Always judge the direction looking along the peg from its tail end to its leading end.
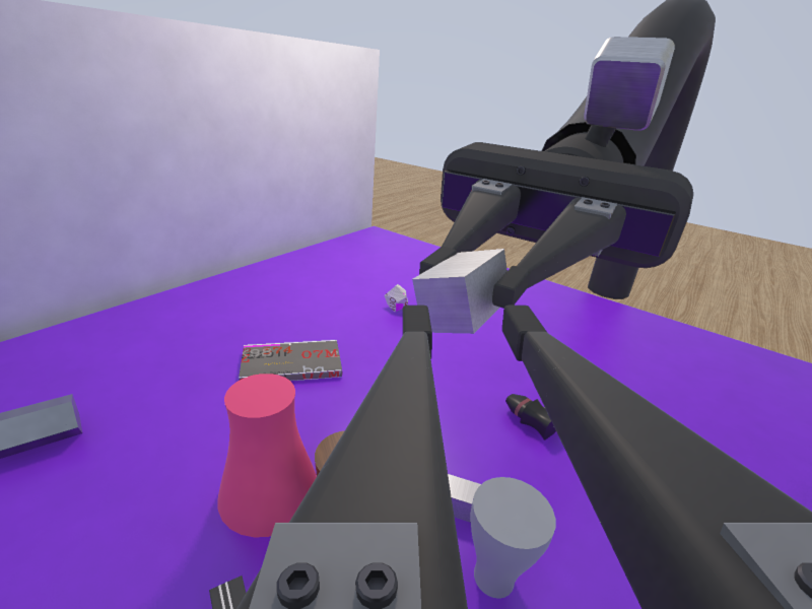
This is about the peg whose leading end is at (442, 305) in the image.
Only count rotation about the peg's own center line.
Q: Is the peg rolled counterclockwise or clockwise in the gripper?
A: Clockwise
